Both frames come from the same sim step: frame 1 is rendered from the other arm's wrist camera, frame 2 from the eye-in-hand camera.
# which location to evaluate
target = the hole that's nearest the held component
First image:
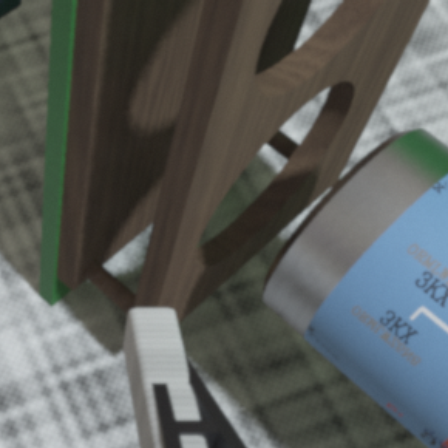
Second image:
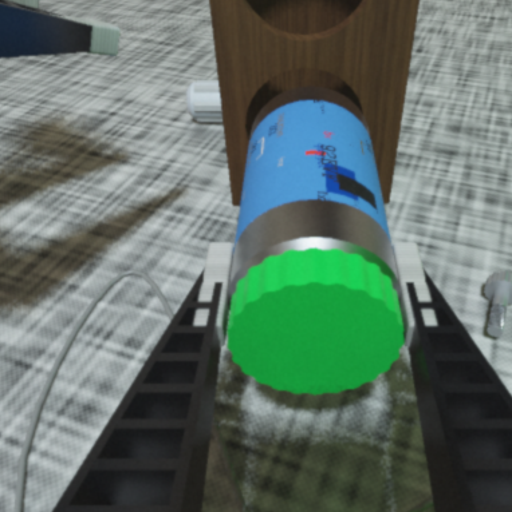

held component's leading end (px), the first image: x=336, y=215
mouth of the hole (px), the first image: x=273, y=179
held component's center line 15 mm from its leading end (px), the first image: x=392, y=260
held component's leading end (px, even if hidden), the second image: x=309, y=141
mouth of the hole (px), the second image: x=304, y=126
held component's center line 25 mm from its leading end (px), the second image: x=310, y=176
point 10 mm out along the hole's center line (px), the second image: x=305, y=138
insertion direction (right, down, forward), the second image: [-0.04, -0.70, 0.71]
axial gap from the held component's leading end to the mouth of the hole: 15.4 mm
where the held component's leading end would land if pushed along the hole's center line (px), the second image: x=308, y=122
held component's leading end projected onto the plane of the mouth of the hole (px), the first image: x=279, y=171
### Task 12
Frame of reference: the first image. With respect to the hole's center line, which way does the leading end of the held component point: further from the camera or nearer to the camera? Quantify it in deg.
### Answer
further, 2°
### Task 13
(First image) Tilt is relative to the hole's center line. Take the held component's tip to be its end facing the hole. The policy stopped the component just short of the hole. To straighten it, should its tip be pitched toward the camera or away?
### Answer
Its tip should be pitched toward the camera.
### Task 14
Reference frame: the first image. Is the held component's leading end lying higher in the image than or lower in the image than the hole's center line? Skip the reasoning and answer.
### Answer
higher
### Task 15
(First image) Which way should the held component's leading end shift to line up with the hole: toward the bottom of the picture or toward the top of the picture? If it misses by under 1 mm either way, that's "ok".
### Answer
down
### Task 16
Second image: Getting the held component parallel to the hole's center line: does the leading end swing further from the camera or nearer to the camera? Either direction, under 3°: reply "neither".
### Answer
neither
